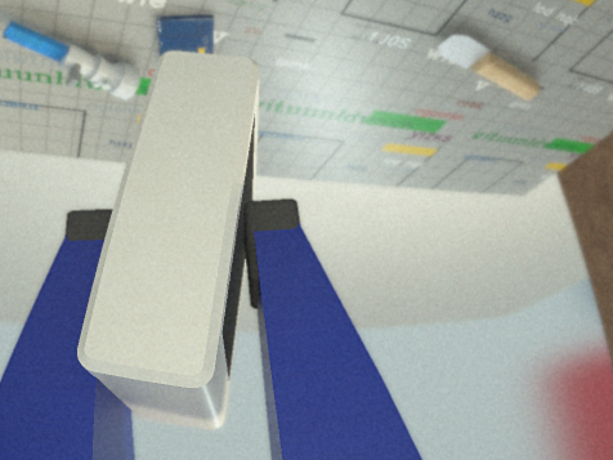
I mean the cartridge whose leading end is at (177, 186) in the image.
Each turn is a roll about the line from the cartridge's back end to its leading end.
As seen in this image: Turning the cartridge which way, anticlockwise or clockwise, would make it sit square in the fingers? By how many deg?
Anticlockwise, 12°
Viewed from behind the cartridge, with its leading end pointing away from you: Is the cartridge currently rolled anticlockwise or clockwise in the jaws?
Anticlockwise
